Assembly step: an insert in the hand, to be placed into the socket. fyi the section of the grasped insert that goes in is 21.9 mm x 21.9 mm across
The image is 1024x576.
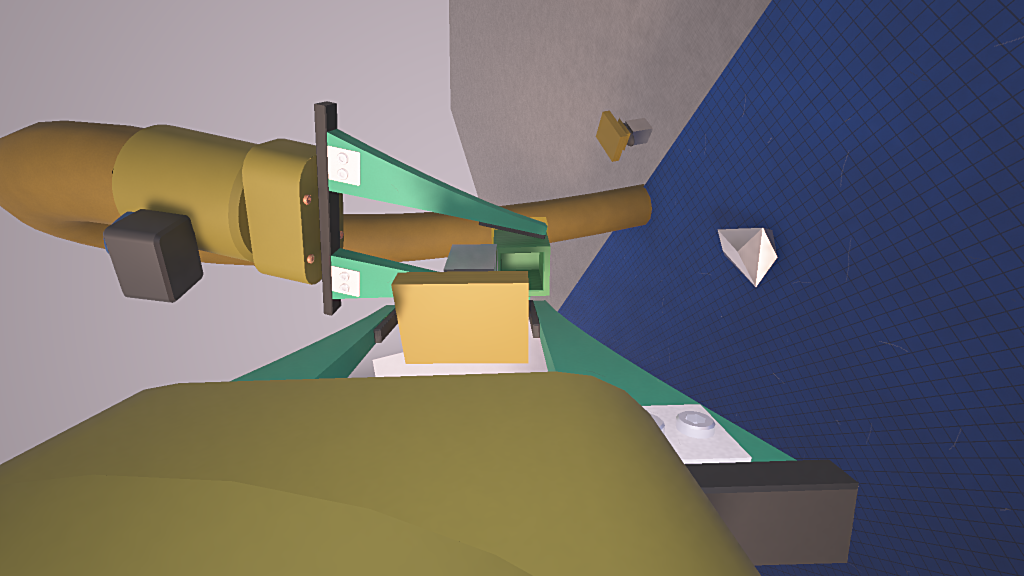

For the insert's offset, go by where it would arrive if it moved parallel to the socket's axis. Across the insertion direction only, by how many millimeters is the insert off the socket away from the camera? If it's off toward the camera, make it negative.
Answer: -8 mm
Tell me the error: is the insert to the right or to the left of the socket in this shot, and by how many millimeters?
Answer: To the left, 24 millimeters
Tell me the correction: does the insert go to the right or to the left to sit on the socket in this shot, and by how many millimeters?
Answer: To the right, 24 millimeters
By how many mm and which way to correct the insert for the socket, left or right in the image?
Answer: 24 mm right
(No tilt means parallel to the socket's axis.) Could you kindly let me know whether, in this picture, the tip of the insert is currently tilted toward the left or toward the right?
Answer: The tip is tilted toward the right.
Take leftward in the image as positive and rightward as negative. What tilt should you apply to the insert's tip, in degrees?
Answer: 2°
